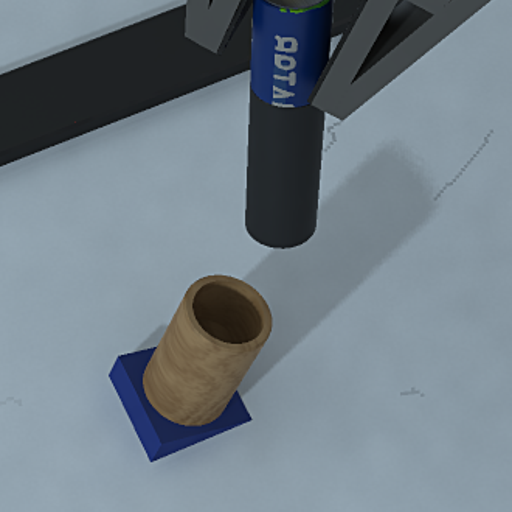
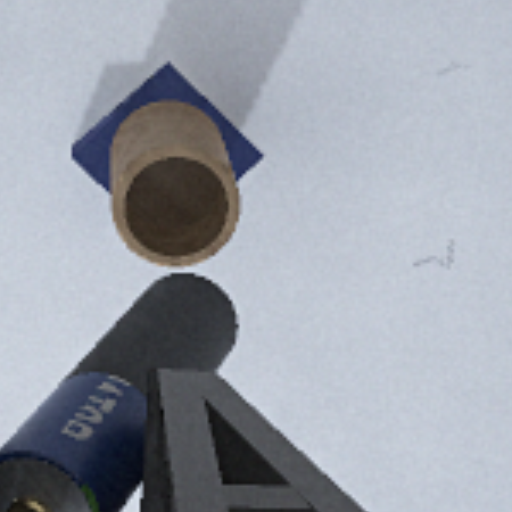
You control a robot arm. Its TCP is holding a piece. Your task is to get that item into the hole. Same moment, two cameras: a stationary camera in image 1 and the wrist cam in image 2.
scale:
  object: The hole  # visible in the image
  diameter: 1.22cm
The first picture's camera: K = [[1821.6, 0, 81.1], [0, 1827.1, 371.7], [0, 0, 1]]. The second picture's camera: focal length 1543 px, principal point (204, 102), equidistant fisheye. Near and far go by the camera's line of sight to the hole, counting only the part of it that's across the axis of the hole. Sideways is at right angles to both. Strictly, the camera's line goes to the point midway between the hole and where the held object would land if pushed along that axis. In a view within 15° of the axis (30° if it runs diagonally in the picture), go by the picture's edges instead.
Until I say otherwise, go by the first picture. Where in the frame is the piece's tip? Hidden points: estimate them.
(280, 224)
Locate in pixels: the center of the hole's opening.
(228, 312)
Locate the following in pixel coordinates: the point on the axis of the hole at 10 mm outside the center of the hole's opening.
(249, 276)
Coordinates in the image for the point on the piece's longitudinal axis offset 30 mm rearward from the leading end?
(289, 68)
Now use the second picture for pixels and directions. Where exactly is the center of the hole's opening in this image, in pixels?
(176, 207)
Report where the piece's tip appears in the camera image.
(188, 320)
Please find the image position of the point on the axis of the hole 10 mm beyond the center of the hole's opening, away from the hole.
(180, 233)
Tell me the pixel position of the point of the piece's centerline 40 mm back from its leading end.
(51, 493)
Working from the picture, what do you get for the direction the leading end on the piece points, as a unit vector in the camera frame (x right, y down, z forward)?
[0.25, -0.21, 0.95]
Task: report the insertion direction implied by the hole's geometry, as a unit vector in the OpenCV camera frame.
[-0.07, -0.22, 0.97]
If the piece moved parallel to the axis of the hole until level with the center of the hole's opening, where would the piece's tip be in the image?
(175, 237)
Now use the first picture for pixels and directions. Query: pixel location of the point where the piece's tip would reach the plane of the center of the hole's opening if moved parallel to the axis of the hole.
(221, 328)
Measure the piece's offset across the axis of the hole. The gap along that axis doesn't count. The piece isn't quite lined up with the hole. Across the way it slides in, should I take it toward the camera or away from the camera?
away
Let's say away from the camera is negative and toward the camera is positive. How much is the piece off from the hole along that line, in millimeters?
+3.6 mm
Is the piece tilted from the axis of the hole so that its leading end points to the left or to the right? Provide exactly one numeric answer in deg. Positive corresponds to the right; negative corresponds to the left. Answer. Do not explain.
+18
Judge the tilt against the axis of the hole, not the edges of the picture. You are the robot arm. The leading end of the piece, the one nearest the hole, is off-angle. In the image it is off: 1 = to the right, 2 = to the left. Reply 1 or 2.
1
